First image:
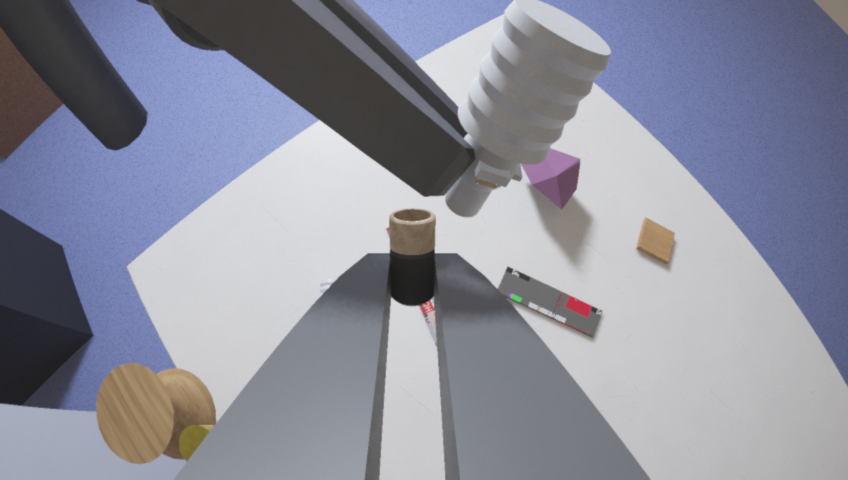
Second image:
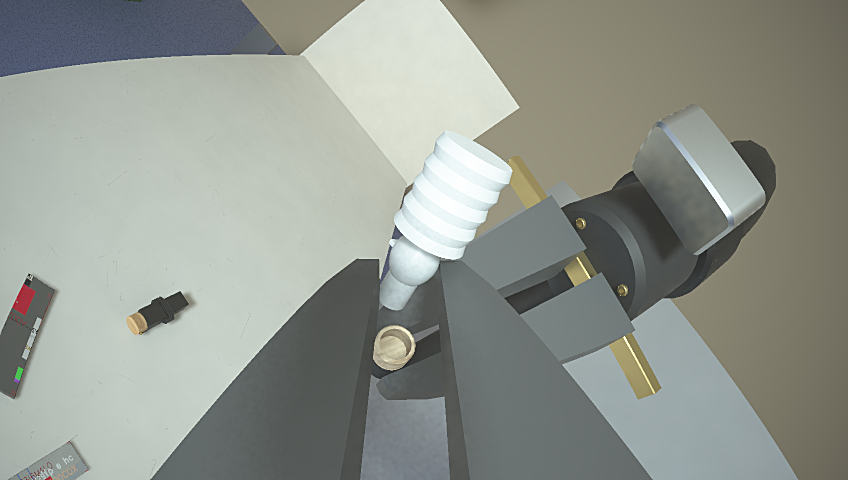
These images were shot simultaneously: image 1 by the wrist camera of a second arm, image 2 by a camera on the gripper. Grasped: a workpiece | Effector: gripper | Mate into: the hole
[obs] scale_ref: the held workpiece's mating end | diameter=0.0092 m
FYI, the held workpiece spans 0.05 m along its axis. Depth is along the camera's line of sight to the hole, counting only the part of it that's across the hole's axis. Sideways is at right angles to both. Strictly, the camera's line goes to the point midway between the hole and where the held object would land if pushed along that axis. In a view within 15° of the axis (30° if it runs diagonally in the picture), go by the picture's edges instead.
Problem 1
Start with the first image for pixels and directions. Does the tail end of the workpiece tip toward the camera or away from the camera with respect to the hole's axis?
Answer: Toward
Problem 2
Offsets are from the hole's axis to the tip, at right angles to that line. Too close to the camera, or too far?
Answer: Too close.
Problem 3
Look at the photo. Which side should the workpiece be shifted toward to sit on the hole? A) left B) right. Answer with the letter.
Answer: A
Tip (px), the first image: (461, 203)
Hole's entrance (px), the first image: (412, 215)
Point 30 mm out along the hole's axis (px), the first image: (412, 95)
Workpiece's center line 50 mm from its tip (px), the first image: (564, 24)
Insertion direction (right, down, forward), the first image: [0.00, 0.92, 0.38]
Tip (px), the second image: (390, 299)
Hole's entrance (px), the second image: (395, 344)
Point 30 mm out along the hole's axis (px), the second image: (420, 307)
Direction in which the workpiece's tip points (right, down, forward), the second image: [-0.46, 0.79, 0.41]
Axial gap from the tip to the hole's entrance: 4 mm
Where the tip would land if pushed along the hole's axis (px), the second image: (387, 304)
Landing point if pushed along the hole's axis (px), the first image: (461, 219)
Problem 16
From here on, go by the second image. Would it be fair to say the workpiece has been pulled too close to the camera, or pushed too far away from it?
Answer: pushed
